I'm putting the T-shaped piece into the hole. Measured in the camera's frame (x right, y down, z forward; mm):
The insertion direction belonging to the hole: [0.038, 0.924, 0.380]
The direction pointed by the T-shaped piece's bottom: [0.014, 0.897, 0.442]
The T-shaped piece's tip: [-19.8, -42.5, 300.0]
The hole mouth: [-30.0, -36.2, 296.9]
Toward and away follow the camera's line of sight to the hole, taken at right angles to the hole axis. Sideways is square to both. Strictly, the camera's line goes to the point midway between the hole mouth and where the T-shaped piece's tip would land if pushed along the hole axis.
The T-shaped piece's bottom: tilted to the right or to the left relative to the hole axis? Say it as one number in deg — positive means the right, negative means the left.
-1
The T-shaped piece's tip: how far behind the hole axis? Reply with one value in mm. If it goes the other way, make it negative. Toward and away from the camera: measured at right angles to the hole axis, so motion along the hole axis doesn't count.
4.3
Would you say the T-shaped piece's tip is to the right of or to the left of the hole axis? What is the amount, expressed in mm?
10.9 mm right
